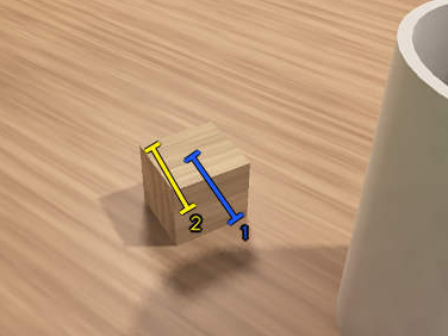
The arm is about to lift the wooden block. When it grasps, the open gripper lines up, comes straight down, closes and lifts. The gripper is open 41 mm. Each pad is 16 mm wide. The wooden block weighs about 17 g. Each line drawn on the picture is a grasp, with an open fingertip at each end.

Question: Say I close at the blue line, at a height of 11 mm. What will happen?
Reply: It's held firmly, and lifts cleanly.
